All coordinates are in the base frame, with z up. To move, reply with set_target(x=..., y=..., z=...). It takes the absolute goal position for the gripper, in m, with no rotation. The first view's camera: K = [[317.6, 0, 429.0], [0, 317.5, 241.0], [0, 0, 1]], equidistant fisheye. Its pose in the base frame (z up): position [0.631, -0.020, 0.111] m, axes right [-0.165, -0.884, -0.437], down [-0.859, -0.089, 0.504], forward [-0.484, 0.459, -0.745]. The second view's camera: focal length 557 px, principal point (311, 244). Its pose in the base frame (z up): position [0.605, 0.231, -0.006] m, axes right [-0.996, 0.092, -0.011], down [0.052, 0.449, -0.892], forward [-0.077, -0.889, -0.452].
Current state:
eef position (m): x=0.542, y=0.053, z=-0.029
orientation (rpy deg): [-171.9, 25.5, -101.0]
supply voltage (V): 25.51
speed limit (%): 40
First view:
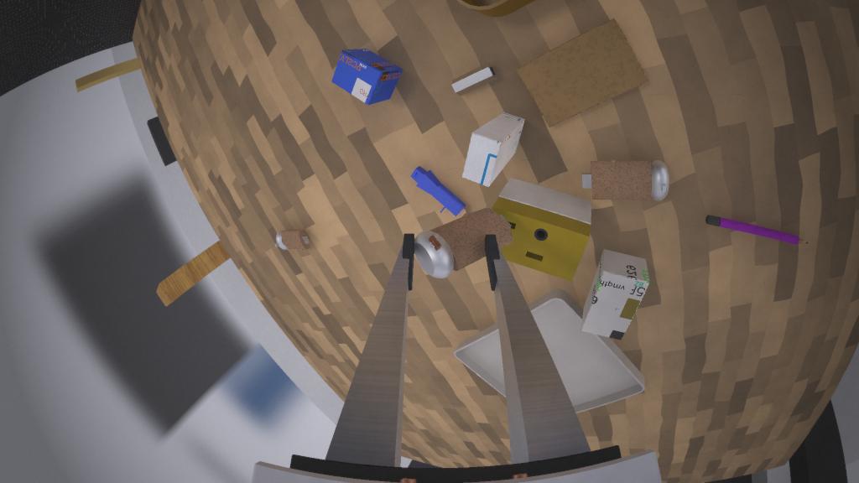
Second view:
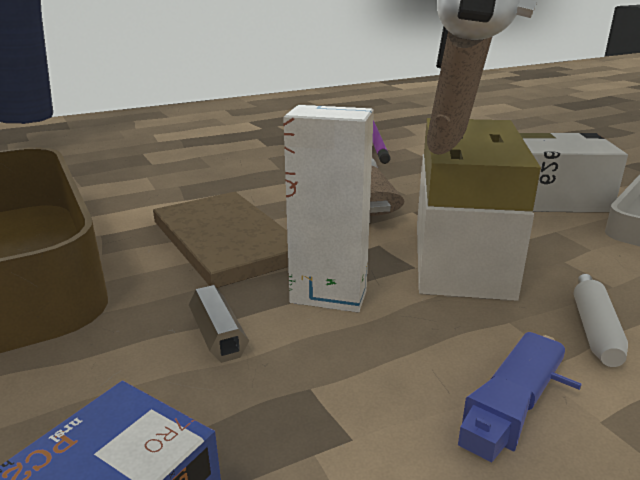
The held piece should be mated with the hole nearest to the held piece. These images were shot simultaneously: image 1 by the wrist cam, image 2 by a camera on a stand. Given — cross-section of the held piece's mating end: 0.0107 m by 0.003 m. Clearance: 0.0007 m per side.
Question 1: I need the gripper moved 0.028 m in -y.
set_target(x=0.542, y=0.025, z=-0.029)
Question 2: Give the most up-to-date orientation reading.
[-171.9, 25.5, -101.0]
